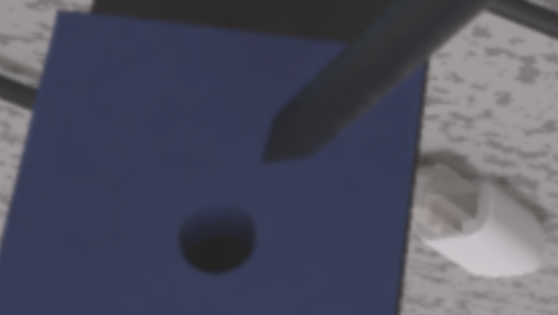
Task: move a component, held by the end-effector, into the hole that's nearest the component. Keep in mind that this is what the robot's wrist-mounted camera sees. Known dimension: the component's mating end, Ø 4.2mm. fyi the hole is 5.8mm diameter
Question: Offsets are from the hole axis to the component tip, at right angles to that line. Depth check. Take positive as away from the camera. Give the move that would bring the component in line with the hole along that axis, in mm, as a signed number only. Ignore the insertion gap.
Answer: -4.5

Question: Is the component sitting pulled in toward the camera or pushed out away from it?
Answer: Pushed out away from the camera, 4.5 mm.

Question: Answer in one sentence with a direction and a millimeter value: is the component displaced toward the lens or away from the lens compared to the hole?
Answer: It is displaced 4.5 mm away from the lens.

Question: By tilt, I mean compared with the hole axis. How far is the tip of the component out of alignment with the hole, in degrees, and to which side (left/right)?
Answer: 21 degrees, left

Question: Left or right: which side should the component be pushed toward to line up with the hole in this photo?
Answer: left
